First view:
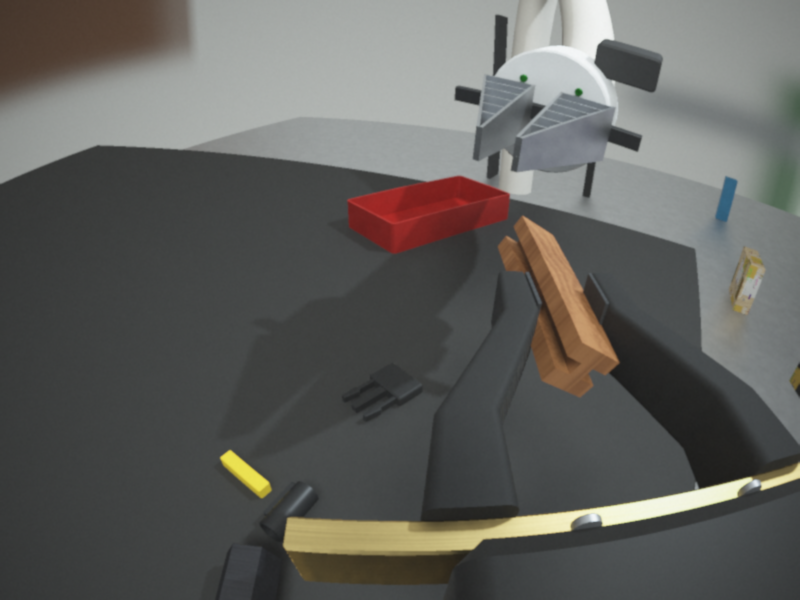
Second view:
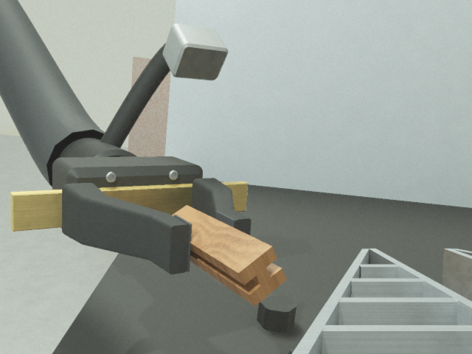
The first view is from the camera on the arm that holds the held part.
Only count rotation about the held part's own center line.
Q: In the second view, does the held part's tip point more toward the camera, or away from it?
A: toward
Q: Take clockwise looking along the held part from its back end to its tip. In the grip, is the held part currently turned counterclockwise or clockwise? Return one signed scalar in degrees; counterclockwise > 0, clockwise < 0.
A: -30
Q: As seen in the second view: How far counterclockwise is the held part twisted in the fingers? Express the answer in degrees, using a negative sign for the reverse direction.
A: 30
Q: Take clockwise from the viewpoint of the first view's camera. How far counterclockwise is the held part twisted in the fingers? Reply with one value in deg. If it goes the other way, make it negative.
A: -30
